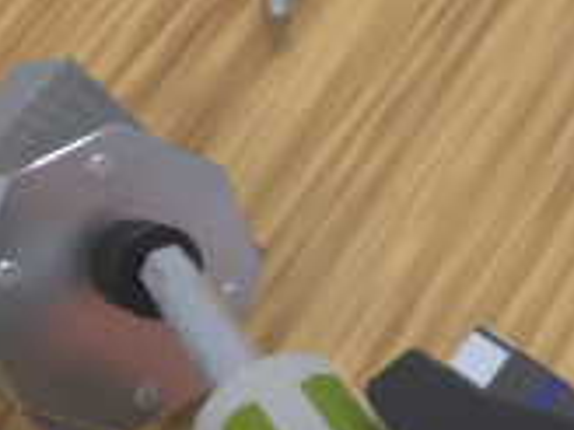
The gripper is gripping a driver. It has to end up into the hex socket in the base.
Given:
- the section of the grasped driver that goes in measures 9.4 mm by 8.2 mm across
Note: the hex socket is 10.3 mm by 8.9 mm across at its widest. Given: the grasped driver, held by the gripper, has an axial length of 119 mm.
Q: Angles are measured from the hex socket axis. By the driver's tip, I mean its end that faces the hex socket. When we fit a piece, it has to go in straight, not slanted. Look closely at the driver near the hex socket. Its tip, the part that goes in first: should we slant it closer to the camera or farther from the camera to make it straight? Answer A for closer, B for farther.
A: B
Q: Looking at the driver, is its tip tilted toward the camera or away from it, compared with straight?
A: toward
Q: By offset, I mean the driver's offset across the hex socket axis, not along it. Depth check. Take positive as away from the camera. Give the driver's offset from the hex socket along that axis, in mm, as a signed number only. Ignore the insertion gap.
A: -3.0
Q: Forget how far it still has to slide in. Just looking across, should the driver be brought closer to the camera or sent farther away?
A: farther away
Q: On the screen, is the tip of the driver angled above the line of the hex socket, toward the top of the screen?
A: Yes
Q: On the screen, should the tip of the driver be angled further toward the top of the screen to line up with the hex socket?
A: No
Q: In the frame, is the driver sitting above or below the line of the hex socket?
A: Above
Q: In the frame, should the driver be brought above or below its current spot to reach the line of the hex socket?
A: Below
